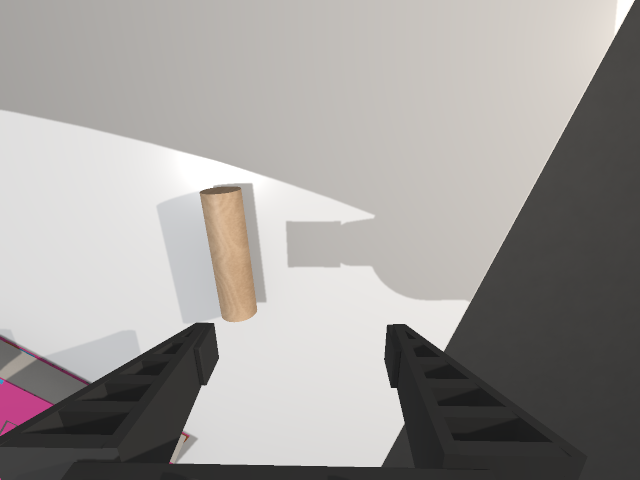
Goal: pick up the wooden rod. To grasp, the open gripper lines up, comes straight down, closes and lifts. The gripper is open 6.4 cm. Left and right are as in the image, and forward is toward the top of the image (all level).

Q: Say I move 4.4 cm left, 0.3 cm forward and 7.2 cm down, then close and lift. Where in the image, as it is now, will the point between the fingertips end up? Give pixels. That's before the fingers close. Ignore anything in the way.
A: (235, 258)

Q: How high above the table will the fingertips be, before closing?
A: 1.3 cm

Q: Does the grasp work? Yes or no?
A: Yes
